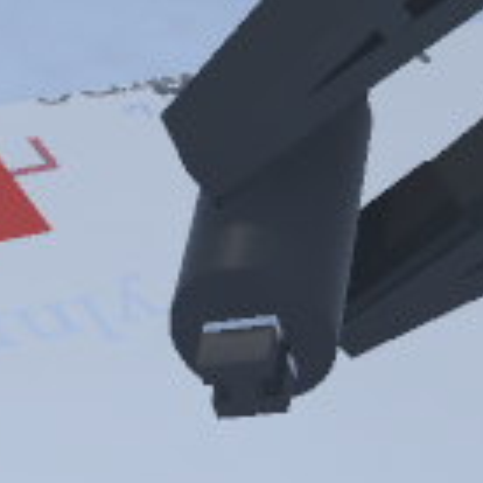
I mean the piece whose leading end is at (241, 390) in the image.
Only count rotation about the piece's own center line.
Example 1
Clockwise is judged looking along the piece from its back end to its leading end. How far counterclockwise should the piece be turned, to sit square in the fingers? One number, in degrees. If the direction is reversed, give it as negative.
-18

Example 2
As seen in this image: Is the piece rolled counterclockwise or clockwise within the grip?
Clockwise

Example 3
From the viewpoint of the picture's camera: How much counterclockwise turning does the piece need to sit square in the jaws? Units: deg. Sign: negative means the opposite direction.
18

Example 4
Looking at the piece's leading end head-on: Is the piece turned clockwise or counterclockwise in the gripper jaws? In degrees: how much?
Clockwise, 18°
